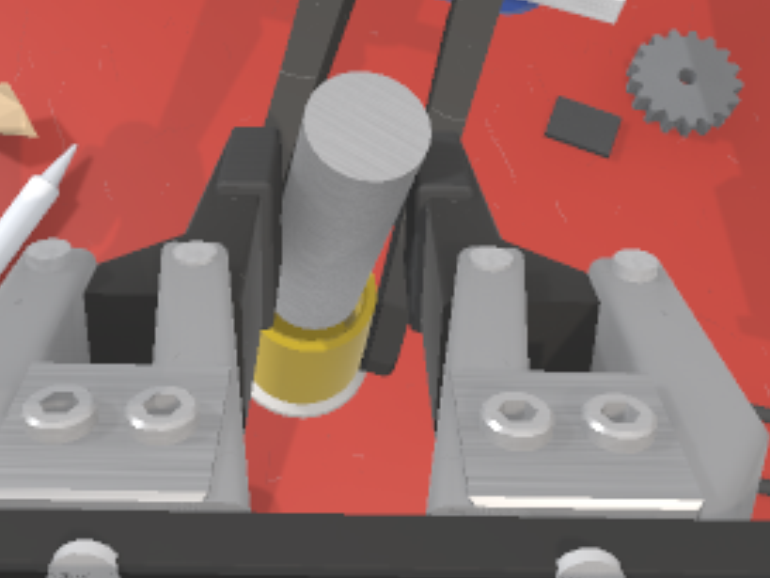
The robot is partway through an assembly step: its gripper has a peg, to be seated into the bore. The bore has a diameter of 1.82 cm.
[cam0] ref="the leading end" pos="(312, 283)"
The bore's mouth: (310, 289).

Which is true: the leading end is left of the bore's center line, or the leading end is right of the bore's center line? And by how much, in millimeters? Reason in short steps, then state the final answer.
Leading end at (312, 283), bore at (310, 289)
Gap along the axis ≈ 5.9 mm
Pushed straight in, it lands at (310, 299)
Its miss has a component of 1.4 px right
Scale that way ≈ 5.93 px/mm
Offset = 1.4 / 5.93 = 0.2 mm
Answer: right, 0.2 mm

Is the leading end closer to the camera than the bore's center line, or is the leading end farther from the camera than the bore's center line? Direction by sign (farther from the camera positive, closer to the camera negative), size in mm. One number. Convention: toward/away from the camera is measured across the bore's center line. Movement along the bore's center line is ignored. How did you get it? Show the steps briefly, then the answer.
Leading end at (312, 283), bore at (310, 289)
Gap along the axis ≈ 5.9 mm
Pushed straight in, it lands at (310, 299)
Its miss has a component of 9.7 px closer to the camera
Scale that way ≈ 5.29 px/mm
Offset = 9.7 / 5.29 = 1.8 mm
Answer: -1.8

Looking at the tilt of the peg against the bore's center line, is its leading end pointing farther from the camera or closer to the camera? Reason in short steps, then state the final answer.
Leading end at (312, 283)
30 mm back along its center line: (343, 195)
If it were straight, that would be at (326, 184)
The difference has a component of 8.7 px closer to the camera
At about 6.02 px/mm, that's 8.7 / 6.02 = 1.4 mm
Its rear end leans asin(1.4 / 30) = 3° that way, so its leading end points farther from the camera
Answer: farther

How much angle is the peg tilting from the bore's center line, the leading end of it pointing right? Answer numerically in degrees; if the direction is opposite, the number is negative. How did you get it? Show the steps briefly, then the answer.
Leading end at (312, 283)
30 mm back along its center line: (343, 195)
If it were straight, that would be at (326, 184)
The difference has a component of 18.4 px right
At about 7.17 px/mm, that's 18.4 / 7.17 = 2.6 mm
Its rear end leans asin(2.6 / 30) = 5° that way, so its leading end points left
Answer: -5
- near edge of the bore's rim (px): (303, 338)
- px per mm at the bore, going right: 5.9
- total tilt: 6°
